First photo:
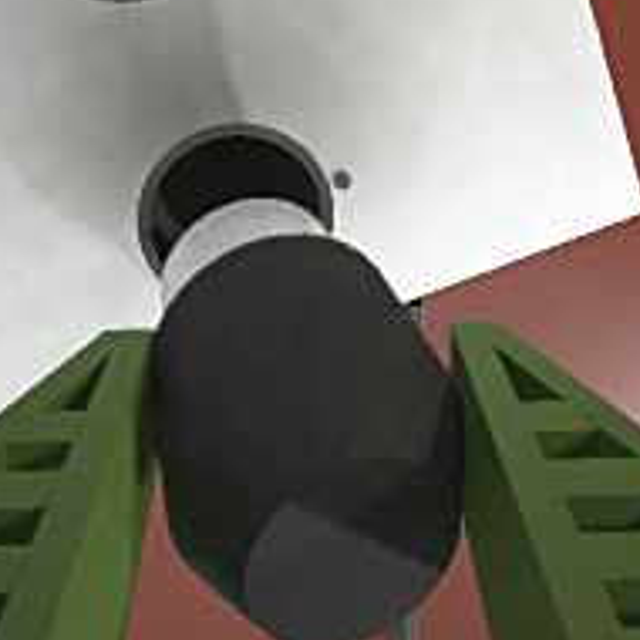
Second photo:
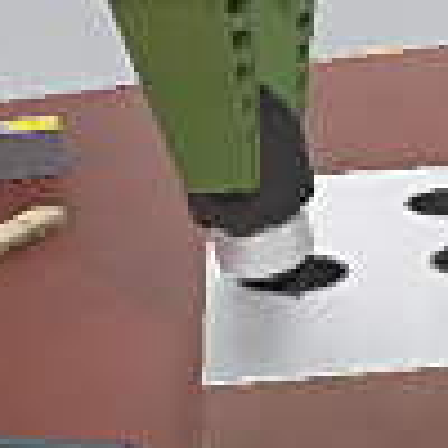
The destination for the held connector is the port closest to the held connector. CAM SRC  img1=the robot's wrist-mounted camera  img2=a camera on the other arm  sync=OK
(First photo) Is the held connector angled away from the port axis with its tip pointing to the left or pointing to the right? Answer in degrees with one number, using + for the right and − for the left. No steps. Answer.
-9.6
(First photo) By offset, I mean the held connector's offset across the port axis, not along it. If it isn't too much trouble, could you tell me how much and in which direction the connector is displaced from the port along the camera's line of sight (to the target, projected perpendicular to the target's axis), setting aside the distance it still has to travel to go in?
5 mm away from the camera
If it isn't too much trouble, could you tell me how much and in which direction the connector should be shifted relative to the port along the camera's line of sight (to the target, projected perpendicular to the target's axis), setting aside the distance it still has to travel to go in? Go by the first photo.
5 mm toward the camera
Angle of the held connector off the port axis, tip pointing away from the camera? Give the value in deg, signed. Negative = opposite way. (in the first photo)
-7.4
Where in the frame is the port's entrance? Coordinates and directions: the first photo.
[236, 218]
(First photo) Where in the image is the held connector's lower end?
[244, 265]
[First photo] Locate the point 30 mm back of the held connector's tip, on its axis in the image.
[334, 495]
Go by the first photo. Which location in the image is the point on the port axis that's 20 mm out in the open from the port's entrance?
[243, 314]
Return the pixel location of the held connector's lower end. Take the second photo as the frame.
[269, 264]
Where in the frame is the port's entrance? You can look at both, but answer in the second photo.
[294, 273]
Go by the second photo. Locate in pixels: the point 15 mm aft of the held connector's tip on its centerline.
[251, 195]
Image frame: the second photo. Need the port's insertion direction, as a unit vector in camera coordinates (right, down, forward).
[0.03, 0.96, 0.29]
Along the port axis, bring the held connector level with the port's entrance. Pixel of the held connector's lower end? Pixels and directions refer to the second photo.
[270, 273]
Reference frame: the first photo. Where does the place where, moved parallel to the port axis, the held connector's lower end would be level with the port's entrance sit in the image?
[244, 257]
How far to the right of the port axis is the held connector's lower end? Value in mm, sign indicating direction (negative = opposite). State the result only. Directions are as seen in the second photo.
-5
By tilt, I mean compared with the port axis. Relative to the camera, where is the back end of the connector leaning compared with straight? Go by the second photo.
Toward the camera
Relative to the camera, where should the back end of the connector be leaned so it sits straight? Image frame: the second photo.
Away from the camera
